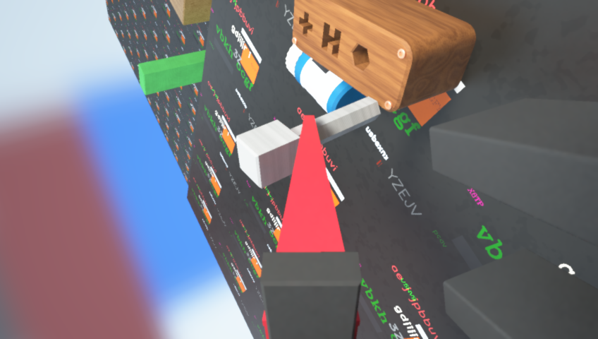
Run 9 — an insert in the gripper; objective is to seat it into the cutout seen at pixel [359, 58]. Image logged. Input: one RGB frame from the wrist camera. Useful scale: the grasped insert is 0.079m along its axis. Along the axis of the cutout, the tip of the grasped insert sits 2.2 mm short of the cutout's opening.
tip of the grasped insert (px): (371, 108)
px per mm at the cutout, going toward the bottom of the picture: 1.9
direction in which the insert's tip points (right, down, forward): [0.81, -0.39, 0.45]
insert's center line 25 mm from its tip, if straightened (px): (336, 120)
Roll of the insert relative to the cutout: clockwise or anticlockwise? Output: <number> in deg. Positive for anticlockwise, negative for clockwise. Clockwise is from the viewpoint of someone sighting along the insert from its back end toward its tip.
+5
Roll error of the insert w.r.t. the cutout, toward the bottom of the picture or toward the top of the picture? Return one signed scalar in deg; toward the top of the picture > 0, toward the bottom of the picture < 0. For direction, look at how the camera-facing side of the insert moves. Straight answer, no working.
+5
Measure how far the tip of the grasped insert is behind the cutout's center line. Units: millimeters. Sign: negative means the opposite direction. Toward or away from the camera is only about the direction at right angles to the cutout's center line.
-1.2
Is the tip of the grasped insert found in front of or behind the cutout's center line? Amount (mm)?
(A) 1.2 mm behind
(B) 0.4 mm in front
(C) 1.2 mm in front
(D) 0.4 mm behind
C
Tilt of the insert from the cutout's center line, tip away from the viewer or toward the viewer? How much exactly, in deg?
0°
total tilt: 3°
